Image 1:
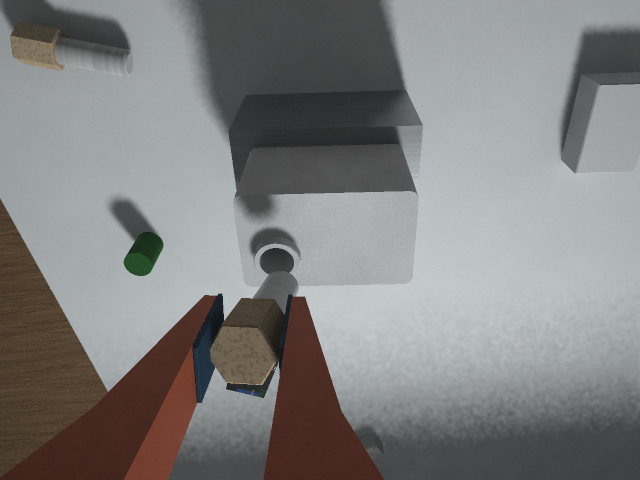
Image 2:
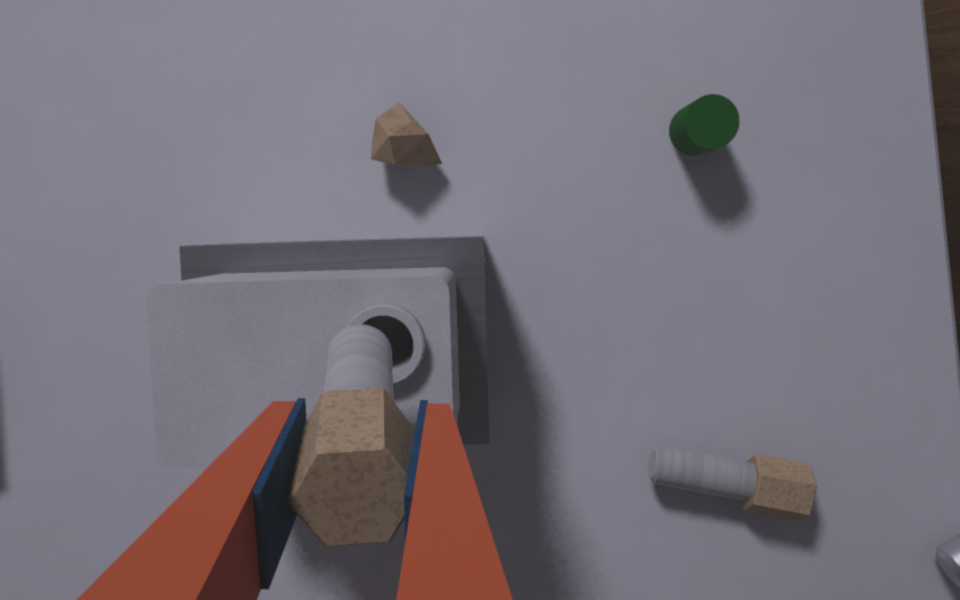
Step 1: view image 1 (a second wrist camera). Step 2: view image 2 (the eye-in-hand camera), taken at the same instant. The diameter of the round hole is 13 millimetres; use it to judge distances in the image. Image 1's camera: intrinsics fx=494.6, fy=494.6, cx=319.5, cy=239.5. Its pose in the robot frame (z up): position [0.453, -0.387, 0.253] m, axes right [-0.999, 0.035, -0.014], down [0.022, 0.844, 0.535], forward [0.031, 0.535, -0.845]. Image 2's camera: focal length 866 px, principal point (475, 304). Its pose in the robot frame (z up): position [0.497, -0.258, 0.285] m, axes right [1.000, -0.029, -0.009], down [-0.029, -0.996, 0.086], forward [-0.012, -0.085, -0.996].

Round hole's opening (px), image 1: (276, 262)
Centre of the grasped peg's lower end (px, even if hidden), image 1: (282, 286)
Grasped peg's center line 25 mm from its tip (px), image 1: (265, 314)
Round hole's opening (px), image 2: (383, 345)
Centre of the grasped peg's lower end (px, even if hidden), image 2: (360, 350)
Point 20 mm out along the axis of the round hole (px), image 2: (371, 359)
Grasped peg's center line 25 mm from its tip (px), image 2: (357, 411)
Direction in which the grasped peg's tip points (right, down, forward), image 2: [-0.10, -0.37, 0.92]
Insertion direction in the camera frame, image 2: [0.01, -0.09, 1.00]
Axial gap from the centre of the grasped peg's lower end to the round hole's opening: 13.3 mm
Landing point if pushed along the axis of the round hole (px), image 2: (369, 341)
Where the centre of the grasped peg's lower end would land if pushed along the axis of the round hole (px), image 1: (284, 264)
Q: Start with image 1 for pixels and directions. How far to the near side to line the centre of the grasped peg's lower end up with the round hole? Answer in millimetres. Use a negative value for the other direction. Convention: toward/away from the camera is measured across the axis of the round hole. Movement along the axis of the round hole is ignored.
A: 0.3
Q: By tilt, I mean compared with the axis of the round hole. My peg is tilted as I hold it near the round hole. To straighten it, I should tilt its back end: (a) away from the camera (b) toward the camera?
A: a
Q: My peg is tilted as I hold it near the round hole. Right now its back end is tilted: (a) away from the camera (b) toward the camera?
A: b
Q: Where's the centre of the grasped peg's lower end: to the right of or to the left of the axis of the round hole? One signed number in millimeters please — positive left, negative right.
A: -3.1
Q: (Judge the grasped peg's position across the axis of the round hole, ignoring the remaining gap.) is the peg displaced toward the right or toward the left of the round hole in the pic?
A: toward the right
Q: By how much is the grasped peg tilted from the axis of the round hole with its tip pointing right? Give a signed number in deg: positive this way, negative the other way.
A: 9.2
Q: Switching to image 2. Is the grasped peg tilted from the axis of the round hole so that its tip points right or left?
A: Left
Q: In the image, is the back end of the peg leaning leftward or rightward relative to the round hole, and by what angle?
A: Rightward, 6.5°
